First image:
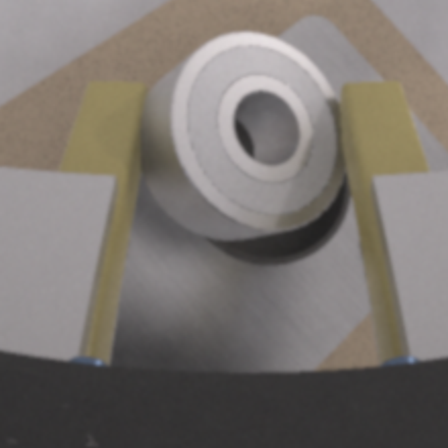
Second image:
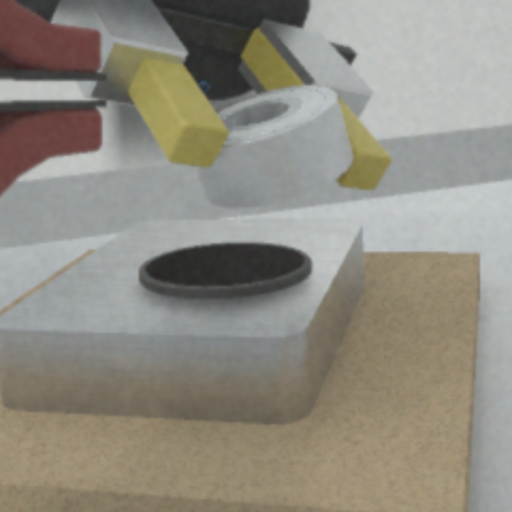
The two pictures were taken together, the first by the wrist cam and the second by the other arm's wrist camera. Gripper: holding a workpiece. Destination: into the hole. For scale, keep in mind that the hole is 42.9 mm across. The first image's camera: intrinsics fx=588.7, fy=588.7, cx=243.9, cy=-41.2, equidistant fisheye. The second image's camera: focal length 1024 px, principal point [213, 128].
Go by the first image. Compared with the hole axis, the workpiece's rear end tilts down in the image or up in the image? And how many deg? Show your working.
Leading end at [224, 147]
10 mm back along its center line: [247, 137]
If it were straight, that would be at [235, 136]
The difference has a component of 0.7 px up in the image
At about 4.56 px/mm, that's 0.7 / 4.56 = 0.2 mm
Its rear end leans asin(0.2 / 10) = 1° that way, so its leading end points down in the image
Answer: Up, 1 degree
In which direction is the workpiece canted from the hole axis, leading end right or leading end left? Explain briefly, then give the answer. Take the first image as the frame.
Leading end at [224, 147]
10 mm back along its center line: [247, 137]
If it were straight, that would be at [235, 136]
The difference has a component of 12.6 px right
At about 4.66 px/mm, that's 12.6 / 4.66 = 2.7 mm
Its rear end leans asin(2.7 / 10) = 16° that way, so its leading end points left
Answer: Left
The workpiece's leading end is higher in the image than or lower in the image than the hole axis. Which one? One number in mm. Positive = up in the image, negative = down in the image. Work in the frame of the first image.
1.8
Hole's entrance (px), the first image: [271, 178]
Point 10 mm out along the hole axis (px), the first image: [283, 170]
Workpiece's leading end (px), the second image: [278, 173]
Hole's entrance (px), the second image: [224, 263]
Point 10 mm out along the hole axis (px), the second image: [222, 226]
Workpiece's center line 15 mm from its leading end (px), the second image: [263, 123]
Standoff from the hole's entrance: 21.9 mm
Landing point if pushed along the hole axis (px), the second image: [282, 251]
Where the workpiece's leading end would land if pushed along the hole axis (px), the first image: [204, 167]
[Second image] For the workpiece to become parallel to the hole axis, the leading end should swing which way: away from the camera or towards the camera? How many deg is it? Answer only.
Towards, 10 degrees
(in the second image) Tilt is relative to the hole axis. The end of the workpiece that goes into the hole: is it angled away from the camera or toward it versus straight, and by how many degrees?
Away from the camera, 10°
